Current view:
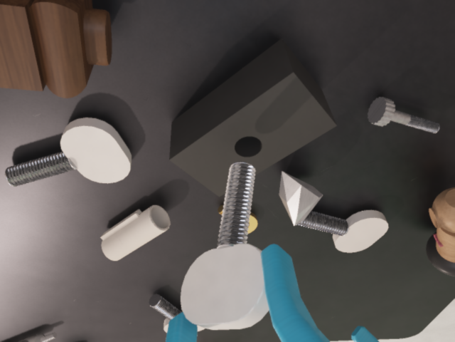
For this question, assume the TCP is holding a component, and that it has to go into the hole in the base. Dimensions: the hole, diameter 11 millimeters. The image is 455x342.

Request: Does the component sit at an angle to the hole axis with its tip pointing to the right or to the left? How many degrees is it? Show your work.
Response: Tip at (242, 168)
50 mm back along its center line: (223, 301)
If it were straight, that would be at (258, 289)
The difference has a component of 37.5 px to the left
At about 3.33 px/mm, that's 37.5 / 3.33 = 11.3 mm
Its tail end leans asin(11.3 / 50) = 13° that way, so its tip points to the right
Final answer: 13° right

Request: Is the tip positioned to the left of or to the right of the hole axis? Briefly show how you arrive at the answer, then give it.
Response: Tip at (242, 168), hole at (248, 147)
Gap along the axis ≈ 10.1 mm
Pushed straight in, it lands at (240, 150)
Its miss has a component of 8.2 px to the left
Scale that way ≈ 2.52 px/mm
Offset = 8.2 / 2.52 = 3.3 mm
Final answer: Left

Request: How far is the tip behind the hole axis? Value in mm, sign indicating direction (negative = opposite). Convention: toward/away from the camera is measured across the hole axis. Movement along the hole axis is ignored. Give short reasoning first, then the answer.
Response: Tip at (242, 168), hole at (248, 147)
Gap along the axis ≈ 10.1 mm
Pushed straight in, it lands at (240, 150)
Its miss has a component of 2.5 px away from the viewer
Scale that way ≈ 1.88 px/mm
Offset = 2.5 / 1.88 = 1.3 mm
Final answer: 1.3

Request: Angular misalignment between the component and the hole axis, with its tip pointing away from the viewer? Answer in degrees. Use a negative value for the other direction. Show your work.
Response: If it were straight, the component would be seen about 45° from end-on
It's seen about 56° from end-on
Its tail end leans 56 - 45 = 11° away from the viewer, so its tip points toward the viewer
Final answer: -11

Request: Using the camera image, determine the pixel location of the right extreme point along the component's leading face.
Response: (255, 169)

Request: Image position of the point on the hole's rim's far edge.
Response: (249, 157)

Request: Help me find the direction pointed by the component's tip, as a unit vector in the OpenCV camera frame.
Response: [0.14, -0.83, 0.55]

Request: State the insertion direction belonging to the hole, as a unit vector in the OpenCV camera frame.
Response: [-0.06, -0.70, 0.71]
